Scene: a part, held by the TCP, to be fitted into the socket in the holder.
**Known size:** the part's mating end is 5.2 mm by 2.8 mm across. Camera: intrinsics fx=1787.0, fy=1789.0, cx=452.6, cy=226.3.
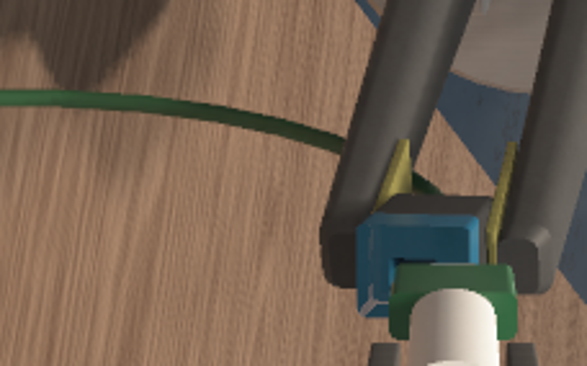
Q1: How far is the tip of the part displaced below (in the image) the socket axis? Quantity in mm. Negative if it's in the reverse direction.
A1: -2

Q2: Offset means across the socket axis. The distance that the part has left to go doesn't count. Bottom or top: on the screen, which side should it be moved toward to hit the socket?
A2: bottom

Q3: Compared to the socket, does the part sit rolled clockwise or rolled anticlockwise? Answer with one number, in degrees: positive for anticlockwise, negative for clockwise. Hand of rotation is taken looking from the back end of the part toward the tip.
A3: 0

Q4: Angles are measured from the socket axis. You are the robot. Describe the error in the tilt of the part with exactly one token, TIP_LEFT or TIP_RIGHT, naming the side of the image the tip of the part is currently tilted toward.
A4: TIP_LEFT

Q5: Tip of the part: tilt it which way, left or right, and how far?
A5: 9° to the right

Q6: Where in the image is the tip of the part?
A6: [453, 273]

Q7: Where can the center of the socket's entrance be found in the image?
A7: [413, 272]

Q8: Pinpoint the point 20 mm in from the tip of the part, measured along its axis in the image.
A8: [453, 314]

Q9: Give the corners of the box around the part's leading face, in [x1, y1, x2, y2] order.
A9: [431, 261, 475, 285]

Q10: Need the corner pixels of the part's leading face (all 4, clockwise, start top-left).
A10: [431, 261], [475, 261], [475, 285], [431, 285]

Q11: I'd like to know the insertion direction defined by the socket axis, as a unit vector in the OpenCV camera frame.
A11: [0.16, -0.19, 0.97]

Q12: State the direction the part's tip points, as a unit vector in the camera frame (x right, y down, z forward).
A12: [0.00, -0.19, 0.98]

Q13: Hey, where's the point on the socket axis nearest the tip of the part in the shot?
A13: [402, 285]

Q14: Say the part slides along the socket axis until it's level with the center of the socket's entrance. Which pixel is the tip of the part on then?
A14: [462, 260]

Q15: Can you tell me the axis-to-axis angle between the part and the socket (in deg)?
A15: 9
